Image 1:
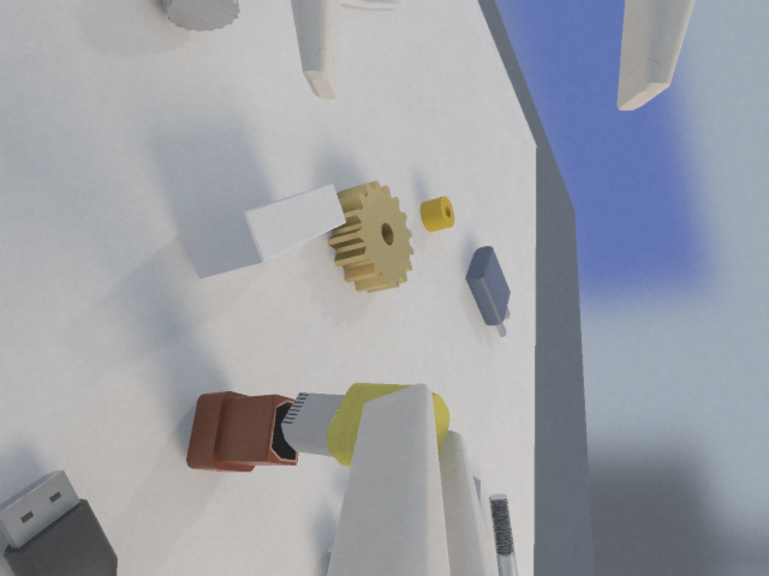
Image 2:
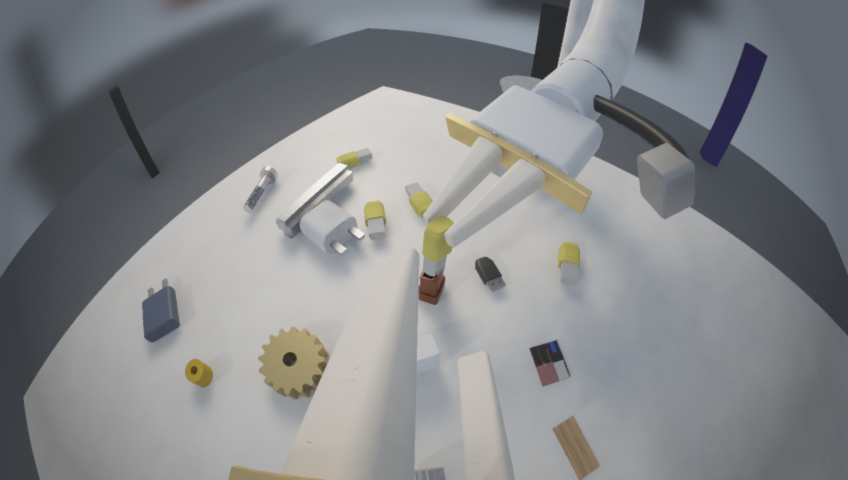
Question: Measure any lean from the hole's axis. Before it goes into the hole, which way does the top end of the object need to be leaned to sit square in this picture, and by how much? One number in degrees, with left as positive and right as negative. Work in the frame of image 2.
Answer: 3.4°
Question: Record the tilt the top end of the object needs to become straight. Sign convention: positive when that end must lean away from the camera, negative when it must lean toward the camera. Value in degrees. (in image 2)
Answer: -5.7°
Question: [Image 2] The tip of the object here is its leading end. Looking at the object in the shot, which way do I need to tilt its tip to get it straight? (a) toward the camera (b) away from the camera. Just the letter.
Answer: b
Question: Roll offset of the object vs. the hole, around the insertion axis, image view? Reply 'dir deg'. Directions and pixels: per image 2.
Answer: cw 25.6
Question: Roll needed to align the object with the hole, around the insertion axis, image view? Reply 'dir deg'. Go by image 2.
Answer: ccw 25.6
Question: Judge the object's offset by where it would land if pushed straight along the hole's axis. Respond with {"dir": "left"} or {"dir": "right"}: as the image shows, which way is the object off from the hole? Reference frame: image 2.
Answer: {"dir": "right"}
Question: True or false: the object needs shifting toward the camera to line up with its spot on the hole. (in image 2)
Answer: False
